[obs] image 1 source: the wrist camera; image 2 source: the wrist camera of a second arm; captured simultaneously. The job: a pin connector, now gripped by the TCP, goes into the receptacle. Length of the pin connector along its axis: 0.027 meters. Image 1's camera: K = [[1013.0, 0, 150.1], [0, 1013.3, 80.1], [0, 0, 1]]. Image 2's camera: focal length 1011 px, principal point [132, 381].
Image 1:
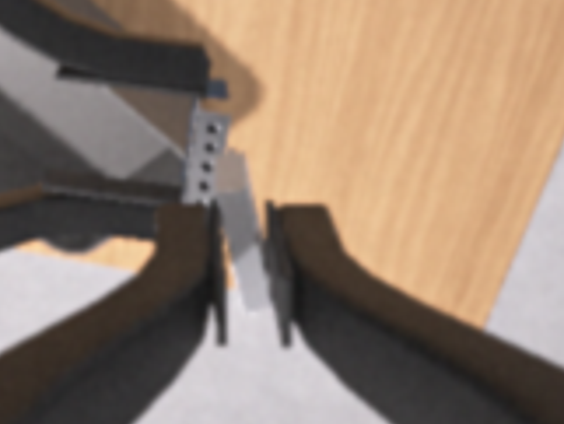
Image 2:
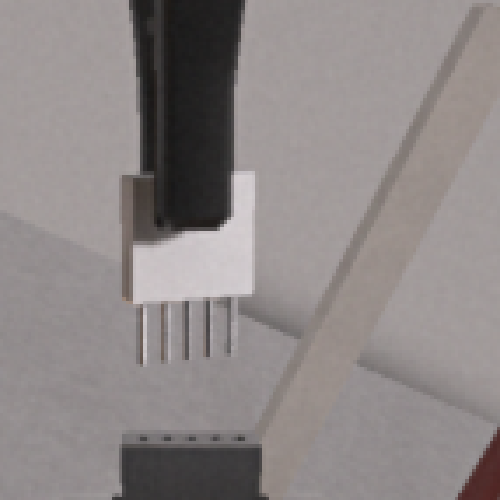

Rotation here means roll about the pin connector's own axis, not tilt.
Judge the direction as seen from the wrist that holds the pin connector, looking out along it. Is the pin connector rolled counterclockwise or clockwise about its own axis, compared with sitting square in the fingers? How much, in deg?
13° counterclockwise

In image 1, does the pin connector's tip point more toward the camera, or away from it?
away

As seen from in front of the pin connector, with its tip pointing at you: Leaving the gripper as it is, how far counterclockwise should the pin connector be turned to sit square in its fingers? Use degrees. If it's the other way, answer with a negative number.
13

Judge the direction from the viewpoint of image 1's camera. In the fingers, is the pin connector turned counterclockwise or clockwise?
counterclockwise
